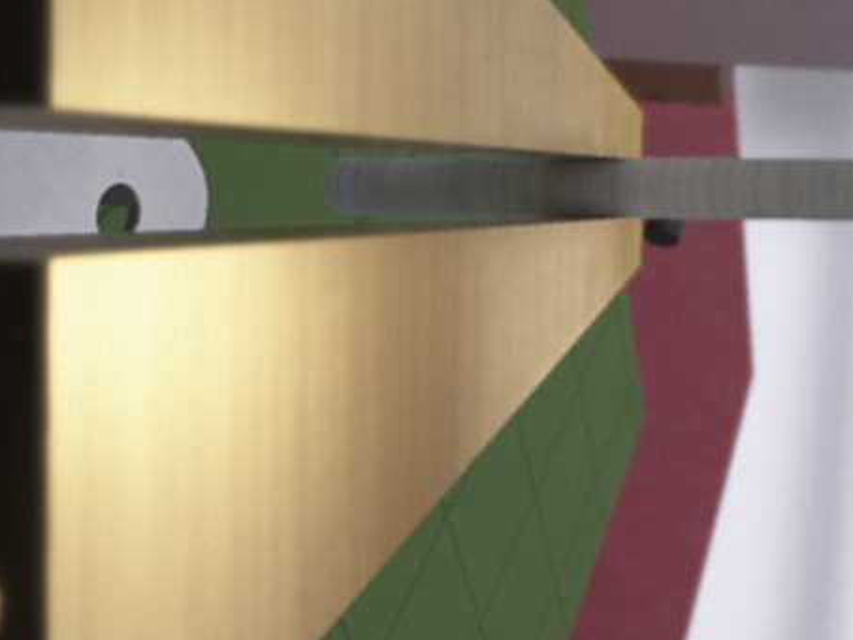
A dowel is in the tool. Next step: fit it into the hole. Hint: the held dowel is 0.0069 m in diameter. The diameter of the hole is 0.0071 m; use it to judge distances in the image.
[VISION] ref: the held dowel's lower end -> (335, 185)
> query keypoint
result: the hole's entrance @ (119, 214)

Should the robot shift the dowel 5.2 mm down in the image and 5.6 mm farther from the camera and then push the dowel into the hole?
Not yet. That move goes the wrong way. Tilt the dowel's tail end 3° down in the image and 7° farther from the camera, pivoting on its leading end. Shift the dowel 5.2 mm down in the image and 5.6 mm closer to the camera. Then slide it straight in.
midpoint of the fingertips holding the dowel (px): (611, 188)
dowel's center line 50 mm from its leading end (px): (724, 189)
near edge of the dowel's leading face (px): (323, 184)
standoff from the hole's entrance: 23.7 mm
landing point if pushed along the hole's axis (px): (155, 173)
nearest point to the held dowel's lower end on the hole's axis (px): (306, 227)
